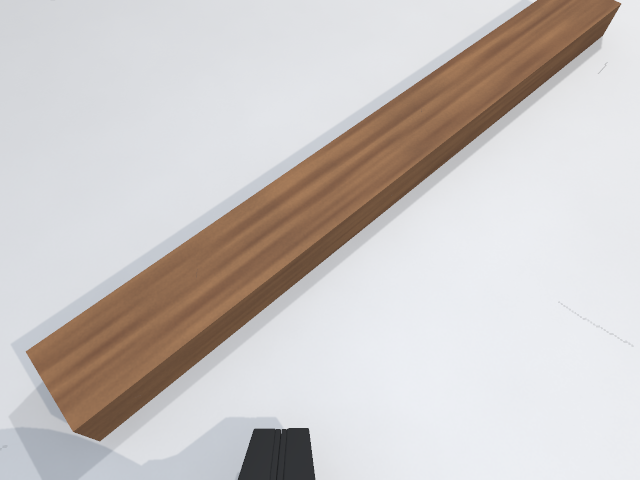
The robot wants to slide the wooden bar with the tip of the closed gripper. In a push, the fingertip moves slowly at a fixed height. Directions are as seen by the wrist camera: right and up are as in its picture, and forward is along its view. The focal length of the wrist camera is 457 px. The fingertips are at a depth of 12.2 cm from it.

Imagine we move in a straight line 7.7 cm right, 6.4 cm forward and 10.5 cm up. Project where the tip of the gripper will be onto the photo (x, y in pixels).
(483, 118)

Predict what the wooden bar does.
It slides along with almost no turn.

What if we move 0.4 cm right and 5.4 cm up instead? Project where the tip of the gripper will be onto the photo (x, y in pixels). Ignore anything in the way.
(295, 243)
